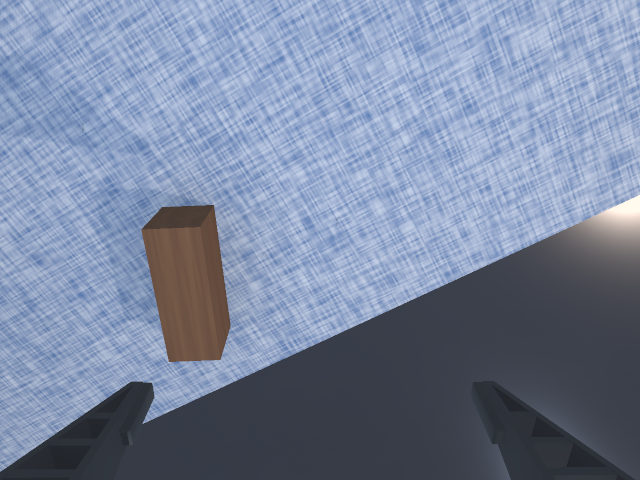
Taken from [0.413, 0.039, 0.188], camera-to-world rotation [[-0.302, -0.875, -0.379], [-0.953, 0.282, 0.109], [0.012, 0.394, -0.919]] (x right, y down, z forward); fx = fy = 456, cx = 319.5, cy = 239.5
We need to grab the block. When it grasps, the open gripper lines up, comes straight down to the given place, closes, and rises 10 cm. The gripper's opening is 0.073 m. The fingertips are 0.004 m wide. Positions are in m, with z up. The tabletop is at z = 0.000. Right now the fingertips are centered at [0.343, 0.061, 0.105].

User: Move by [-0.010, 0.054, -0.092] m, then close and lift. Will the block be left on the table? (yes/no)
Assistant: no

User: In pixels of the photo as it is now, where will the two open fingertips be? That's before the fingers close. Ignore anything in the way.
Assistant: [117, 290] and [285, 290]

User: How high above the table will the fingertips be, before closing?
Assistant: 0.013 m

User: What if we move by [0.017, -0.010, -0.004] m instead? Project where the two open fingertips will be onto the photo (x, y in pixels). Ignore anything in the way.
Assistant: [169, 309] and [498, 309]

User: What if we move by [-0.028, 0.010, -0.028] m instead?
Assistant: [194, 402] and [427, 402]

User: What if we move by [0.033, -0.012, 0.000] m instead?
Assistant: [134, 249] and [499, 249]

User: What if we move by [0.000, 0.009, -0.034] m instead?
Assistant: [161, 318] and [405, 318]

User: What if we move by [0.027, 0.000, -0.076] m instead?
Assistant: [188, 185] and [391, 186]

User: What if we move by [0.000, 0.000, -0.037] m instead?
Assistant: [193, 305] and [433, 305]

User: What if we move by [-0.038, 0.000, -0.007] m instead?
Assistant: [223, 473] and [486, 472]

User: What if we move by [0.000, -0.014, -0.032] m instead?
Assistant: [233, 300] and [484, 300]
